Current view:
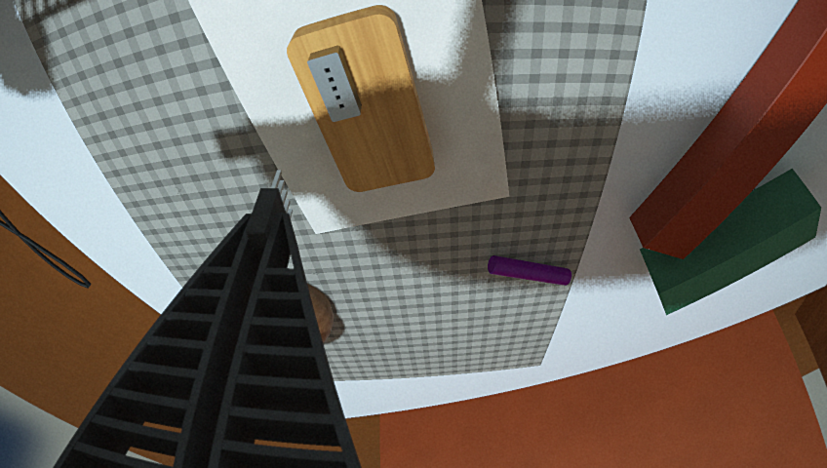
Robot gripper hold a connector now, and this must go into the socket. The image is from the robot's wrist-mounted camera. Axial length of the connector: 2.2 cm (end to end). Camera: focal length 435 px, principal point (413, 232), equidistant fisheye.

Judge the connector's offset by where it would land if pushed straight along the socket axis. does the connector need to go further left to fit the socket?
no

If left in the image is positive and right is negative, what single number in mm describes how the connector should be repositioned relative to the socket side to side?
-6.9 mm

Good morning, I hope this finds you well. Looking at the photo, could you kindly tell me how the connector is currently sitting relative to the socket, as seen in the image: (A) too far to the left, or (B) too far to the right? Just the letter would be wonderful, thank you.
A

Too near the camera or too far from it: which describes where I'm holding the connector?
Too far from it.

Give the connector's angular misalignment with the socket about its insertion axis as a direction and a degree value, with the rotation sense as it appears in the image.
clockwise 13 deg

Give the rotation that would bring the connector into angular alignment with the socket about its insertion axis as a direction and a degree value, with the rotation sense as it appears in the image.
anticlockwise 13 deg
